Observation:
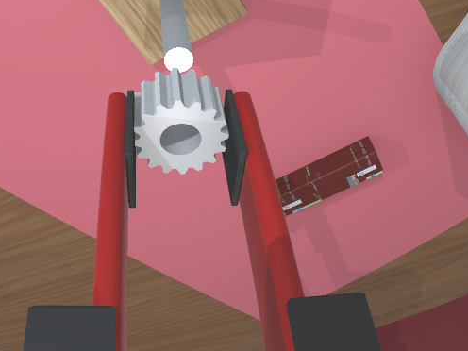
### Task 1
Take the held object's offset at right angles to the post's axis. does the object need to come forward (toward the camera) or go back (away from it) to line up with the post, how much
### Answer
back, 2.3 mm
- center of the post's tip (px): (178, 60)
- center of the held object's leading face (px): (177, 105)
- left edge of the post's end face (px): (164, 61)
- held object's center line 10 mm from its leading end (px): (179, 126)
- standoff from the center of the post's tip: 28.8 mm
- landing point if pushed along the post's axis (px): (172, 55)
